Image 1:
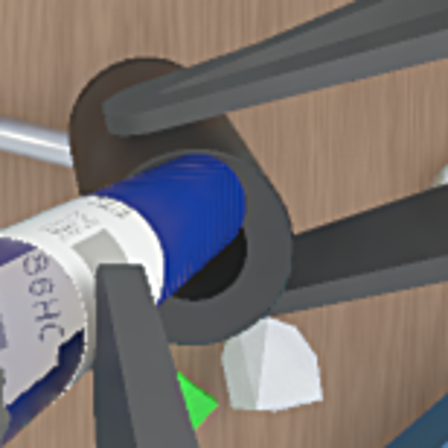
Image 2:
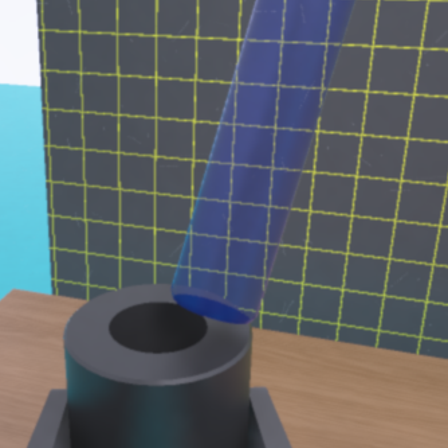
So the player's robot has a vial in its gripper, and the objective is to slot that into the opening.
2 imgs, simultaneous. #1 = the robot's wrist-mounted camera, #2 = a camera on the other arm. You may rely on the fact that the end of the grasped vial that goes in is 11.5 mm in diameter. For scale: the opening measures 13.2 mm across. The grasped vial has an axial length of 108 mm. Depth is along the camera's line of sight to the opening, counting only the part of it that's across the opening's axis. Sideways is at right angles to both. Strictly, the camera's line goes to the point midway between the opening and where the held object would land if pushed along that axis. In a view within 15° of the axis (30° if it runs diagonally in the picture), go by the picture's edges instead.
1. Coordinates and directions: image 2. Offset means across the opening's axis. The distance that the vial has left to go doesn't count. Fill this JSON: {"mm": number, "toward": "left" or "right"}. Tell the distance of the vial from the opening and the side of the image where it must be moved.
{"mm": 7.0, "toward": "left"}
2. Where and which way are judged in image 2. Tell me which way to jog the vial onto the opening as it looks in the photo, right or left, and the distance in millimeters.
Left, 7.0 millimeters
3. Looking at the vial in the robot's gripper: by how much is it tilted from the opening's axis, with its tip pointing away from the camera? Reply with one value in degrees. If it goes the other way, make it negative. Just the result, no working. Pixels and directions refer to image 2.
-15
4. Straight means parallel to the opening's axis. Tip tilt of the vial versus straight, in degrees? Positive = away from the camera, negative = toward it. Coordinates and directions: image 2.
-15°
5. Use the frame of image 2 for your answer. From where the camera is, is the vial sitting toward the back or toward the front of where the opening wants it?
front
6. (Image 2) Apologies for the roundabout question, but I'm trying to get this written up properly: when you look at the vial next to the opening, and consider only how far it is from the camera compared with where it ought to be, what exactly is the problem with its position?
It's too close to the camera
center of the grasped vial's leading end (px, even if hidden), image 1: (199,201)
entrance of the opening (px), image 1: (194,249)
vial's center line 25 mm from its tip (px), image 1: (159,226)
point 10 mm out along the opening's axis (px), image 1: (207,279)
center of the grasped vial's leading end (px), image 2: (211,308)
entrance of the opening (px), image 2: (158,325)
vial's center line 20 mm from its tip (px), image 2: (257,157)
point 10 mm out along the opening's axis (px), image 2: (157,257)
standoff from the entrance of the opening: 3.7 mm
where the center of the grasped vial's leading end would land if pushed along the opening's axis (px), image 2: (211,333)
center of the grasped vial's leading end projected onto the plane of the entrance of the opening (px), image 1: (194,192)
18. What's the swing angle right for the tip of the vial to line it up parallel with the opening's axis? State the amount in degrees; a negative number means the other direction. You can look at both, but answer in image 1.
-12
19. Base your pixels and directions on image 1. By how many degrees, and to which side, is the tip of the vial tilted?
12° to the right
